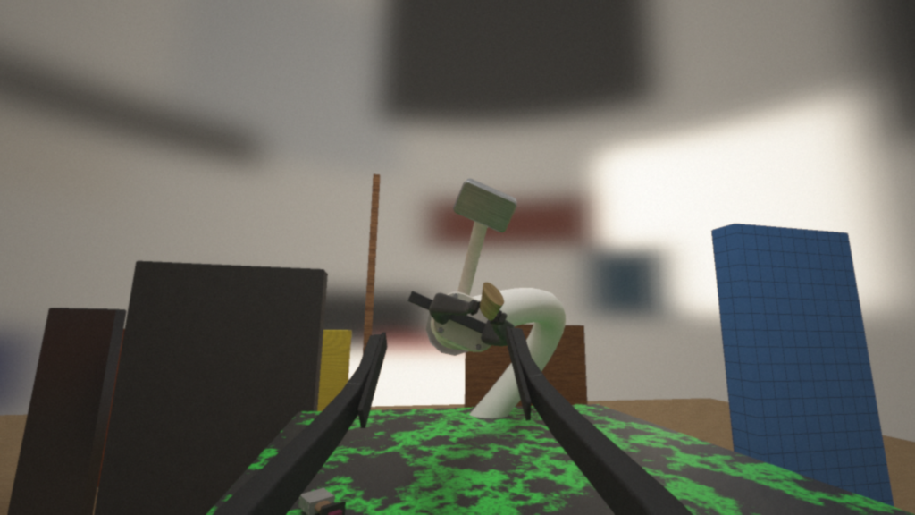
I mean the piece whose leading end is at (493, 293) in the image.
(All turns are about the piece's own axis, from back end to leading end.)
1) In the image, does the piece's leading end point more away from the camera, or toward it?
toward
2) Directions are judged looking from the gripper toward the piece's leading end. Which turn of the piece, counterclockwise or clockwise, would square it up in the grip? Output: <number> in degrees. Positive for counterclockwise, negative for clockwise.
-27
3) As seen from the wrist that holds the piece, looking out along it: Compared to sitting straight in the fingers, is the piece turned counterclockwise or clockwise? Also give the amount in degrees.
counterclockwise, 27°
